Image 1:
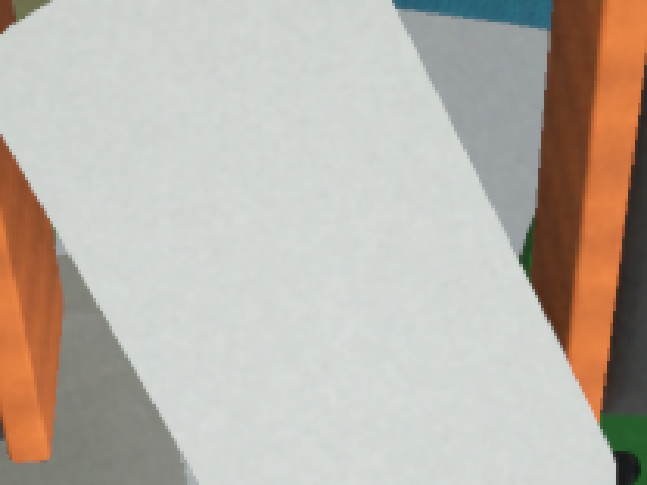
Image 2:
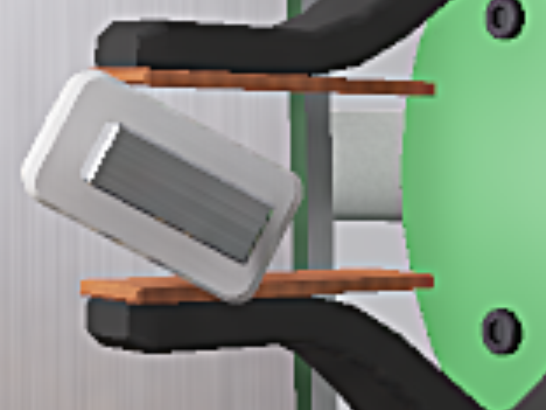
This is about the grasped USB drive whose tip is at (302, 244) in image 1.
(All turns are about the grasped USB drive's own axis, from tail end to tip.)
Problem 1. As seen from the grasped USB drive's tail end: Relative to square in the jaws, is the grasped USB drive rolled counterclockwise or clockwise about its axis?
Counterclockwise
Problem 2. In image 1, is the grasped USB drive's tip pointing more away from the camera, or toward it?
Away
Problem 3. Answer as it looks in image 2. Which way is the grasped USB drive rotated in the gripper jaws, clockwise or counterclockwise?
Clockwise
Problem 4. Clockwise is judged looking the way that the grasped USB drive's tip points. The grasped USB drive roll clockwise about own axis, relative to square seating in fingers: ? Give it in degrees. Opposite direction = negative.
-26.0
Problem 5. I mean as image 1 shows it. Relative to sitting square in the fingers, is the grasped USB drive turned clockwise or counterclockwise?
Counterclockwise
